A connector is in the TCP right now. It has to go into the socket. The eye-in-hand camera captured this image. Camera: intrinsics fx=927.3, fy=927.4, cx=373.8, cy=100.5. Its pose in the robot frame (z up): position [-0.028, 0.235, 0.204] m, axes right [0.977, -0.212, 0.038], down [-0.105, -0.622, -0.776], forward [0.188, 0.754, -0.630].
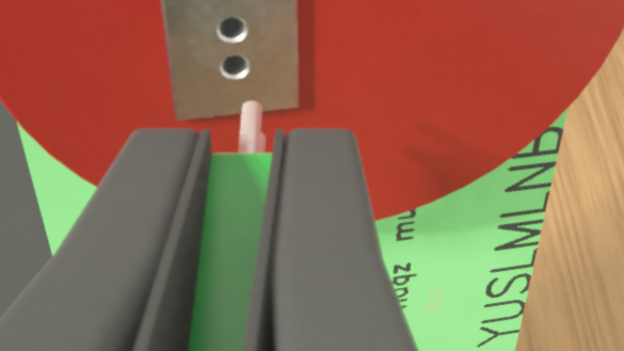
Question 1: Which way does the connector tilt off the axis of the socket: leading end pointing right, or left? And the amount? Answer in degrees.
Right, 12°

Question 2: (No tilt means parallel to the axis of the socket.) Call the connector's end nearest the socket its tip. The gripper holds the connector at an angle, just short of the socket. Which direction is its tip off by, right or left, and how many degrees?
Right, 12 degrees

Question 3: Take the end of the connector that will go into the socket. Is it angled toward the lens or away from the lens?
Toward the lens

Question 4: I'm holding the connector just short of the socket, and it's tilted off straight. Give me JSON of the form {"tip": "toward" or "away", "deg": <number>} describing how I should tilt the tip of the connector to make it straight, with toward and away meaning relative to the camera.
{"tip": "away", "deg": 11}

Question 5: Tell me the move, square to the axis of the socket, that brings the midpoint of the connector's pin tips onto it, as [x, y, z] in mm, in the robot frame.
[-1.1, 0.0, 3.1]

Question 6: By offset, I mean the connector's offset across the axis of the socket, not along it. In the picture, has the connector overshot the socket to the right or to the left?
It has overshot to the right.

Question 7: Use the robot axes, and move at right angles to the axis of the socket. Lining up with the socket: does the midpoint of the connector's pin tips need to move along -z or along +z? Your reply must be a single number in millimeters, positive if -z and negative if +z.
-3.1

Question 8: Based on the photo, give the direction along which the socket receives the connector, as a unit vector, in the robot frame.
[0.00, 1.00, 0.00]

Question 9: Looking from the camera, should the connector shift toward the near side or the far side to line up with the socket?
Near side

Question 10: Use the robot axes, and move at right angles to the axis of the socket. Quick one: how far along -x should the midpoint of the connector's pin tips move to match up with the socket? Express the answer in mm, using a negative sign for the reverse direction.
1.1

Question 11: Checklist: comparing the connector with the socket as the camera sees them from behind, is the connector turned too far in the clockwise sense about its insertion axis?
No

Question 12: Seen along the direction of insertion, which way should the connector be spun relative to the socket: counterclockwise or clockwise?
It should be spun clockwise.

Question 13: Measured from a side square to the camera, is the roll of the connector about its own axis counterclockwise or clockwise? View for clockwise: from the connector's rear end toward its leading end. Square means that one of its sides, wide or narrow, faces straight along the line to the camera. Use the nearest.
Counterclockwise
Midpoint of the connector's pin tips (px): (254, 122)
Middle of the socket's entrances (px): (233, 48)
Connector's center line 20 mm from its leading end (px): (239, 294)
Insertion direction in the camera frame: [-0.21, -0.62, 0.75]
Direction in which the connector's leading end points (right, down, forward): [-0.02, -0.77, 0.64]
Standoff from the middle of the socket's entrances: 9.3 mm
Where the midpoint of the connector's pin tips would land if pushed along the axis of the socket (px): (244, 69)
